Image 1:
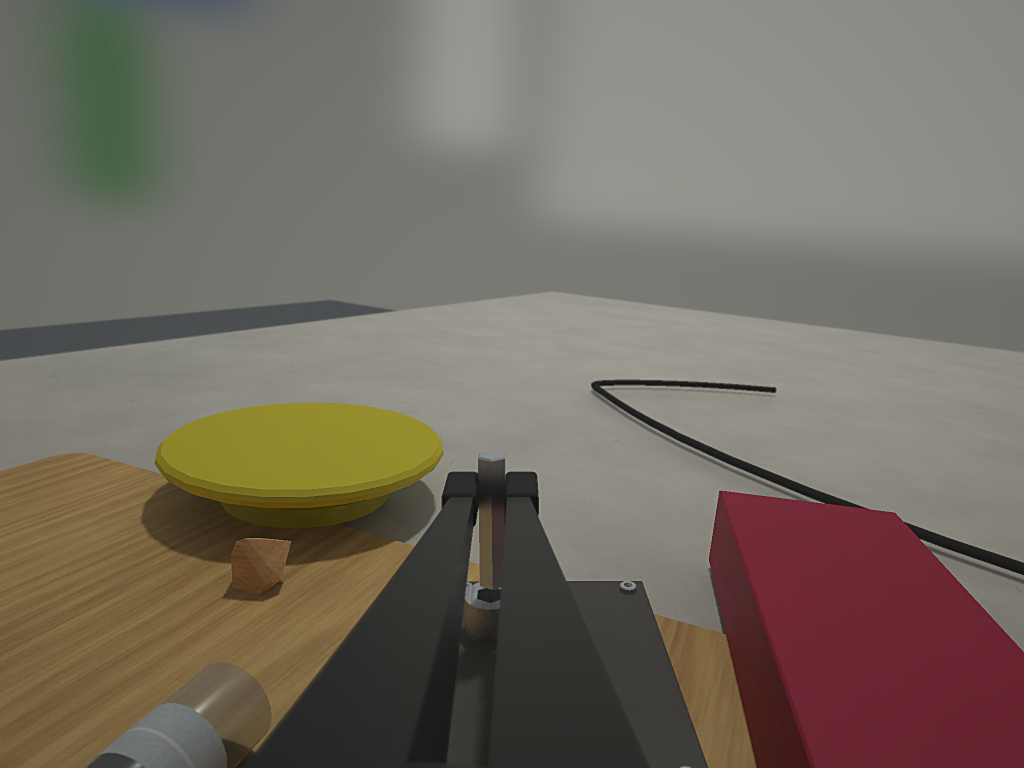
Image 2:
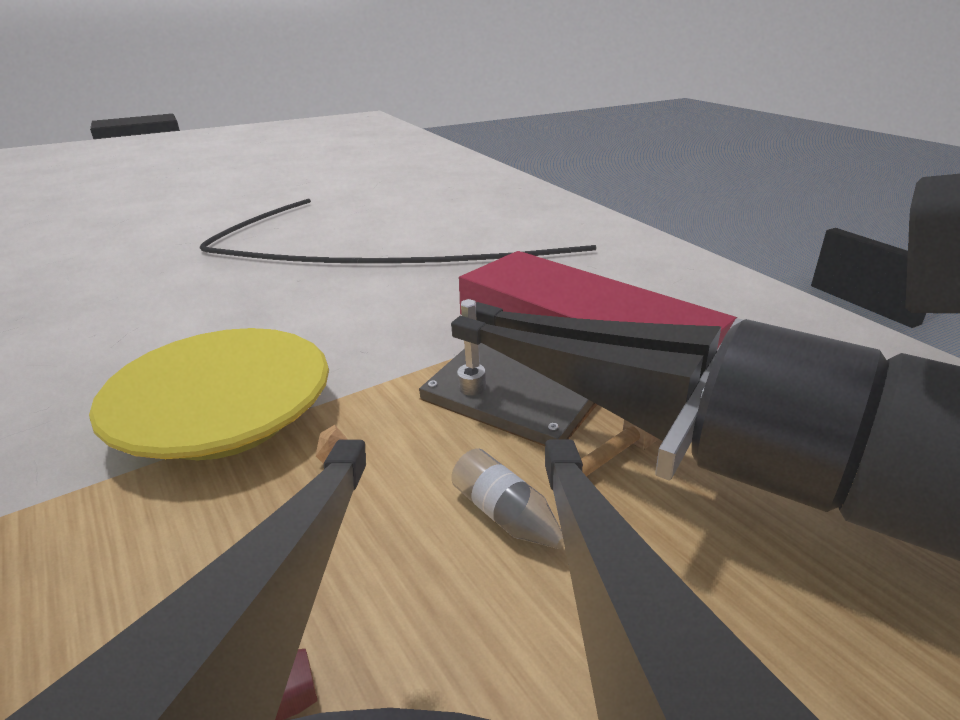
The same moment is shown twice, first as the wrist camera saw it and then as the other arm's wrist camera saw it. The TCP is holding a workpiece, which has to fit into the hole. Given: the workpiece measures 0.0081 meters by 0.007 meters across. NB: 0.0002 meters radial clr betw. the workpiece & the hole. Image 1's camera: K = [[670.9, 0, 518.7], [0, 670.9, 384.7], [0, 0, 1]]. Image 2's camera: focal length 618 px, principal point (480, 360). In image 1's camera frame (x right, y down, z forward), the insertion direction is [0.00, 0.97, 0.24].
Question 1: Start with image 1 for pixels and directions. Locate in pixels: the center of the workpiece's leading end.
(493, 583)
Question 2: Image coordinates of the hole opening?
(490, 594)
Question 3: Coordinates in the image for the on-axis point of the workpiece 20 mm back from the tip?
(492, 516)
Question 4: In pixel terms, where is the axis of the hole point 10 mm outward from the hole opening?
(490, 561)
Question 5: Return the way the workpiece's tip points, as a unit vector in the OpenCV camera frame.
[0.00, 0.97, 0.24]
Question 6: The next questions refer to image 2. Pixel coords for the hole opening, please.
(471, 371)
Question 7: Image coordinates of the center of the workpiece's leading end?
(473, 364)
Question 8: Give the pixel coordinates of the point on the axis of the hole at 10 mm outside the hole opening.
(470, 355)
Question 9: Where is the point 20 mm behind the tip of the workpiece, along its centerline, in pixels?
(470, 332)
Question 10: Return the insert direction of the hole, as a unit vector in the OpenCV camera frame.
[0.06, 0.82, 0.57]
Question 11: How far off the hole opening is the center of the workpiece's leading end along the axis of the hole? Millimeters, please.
4.0 mm
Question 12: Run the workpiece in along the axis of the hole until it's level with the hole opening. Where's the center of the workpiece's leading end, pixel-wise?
(473, 371)
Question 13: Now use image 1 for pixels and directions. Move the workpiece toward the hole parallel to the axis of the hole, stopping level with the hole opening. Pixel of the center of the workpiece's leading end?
(493, 596)
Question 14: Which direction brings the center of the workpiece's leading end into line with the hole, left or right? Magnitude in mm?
0.7 mm left
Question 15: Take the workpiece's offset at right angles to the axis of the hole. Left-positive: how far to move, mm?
0.7 mm
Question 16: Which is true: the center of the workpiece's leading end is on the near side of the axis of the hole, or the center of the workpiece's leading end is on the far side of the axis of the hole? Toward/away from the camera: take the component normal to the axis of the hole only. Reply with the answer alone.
near side
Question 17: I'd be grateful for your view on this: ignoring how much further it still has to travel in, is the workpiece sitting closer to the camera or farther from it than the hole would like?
closer
